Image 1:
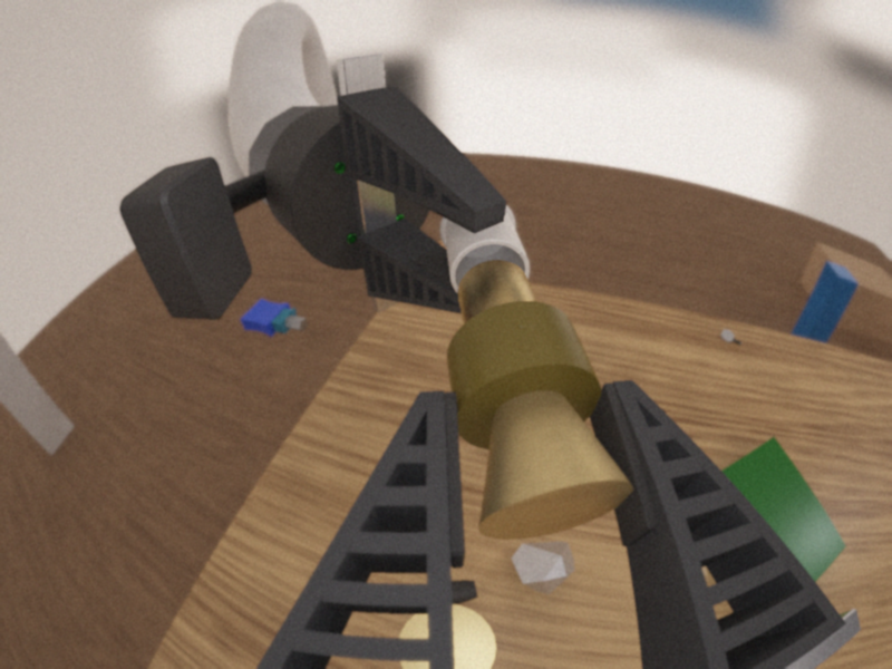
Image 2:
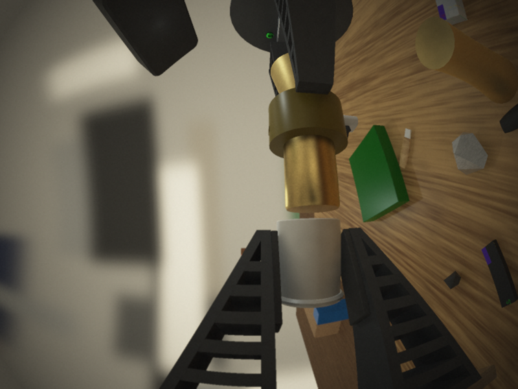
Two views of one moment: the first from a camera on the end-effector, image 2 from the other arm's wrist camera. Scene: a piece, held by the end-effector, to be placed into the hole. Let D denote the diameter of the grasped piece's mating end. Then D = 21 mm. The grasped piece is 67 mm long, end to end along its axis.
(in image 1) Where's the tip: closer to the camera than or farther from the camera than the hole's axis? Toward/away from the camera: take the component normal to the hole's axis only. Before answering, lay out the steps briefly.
Image 1: tip at (492, 288), hole at (490, 274)
Image 2: tip at (312, 209), hole at (308, 220)
Let g be the gap along the axis, d the offset away from image 1's camera, and s the offset to the right in image 1
s ≈ -0.5 mm
In image 1 it looks 3.9 mm out along the axis: 0.6 g + 0.8 d = 3.9
In image 2 it looks 4.2 mm out along the axis: 1.0 g - 0.03 d - 0.05 s = 4.2
Solving: g = 4.2 mm, d = 1.7 mm
So: farther
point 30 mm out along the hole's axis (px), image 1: (509, 347)
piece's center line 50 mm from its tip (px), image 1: (536, 437)
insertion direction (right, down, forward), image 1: [-0.07, -0.71, 0.70]
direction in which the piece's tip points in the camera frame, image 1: [-0.10, -0.71, 0.70]
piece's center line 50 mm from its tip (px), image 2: (304, 99)
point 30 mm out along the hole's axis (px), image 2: (304, 145)
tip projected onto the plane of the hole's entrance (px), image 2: (313, 220)
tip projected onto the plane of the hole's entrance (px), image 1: (490, 279)
